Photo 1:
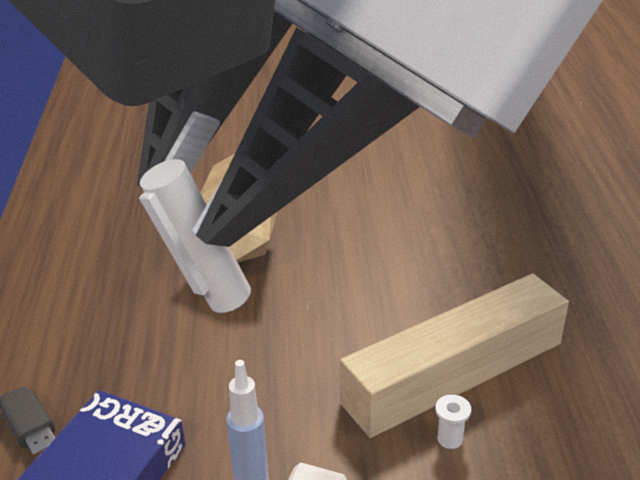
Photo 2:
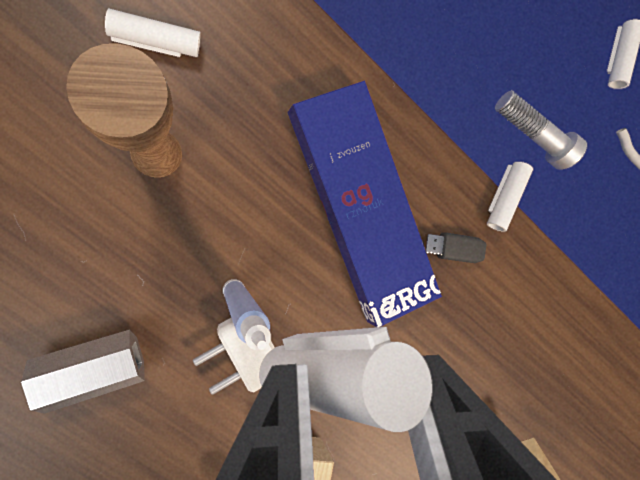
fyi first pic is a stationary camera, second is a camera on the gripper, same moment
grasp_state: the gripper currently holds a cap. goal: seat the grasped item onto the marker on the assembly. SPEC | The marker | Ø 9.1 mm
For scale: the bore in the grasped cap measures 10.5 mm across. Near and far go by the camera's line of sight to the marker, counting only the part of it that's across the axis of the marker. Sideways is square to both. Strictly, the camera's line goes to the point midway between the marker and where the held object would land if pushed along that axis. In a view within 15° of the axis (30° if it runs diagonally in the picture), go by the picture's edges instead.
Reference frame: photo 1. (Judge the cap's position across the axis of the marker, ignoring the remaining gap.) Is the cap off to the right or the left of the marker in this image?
The left
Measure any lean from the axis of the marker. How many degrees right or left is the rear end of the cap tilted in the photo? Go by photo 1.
19° left.
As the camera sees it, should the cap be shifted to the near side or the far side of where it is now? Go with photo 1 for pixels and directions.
the near side
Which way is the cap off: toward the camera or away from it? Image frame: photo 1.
Away from the camera, 2.1 mm.
